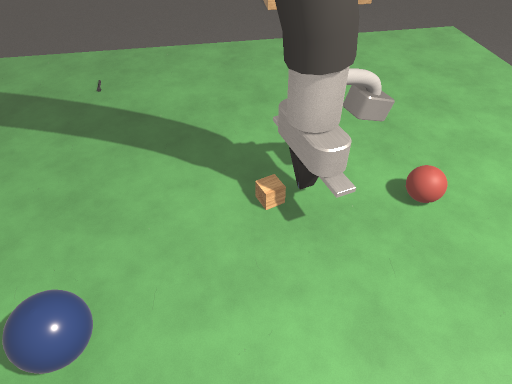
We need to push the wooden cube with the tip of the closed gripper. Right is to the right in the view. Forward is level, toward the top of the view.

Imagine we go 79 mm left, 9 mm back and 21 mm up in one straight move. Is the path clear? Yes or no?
No
